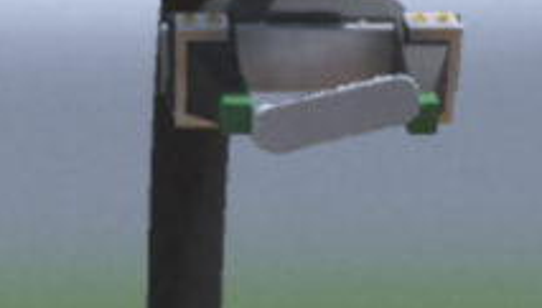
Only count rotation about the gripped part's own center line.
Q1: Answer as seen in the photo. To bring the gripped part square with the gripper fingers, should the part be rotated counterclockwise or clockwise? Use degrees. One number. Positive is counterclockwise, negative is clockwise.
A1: -13

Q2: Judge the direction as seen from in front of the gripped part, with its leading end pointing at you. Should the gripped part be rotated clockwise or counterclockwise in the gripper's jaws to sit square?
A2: clockwise

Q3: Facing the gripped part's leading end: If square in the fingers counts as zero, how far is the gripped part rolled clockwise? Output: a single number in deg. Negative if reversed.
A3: -13

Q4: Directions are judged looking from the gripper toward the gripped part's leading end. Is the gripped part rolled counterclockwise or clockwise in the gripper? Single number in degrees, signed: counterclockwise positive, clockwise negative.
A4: -13
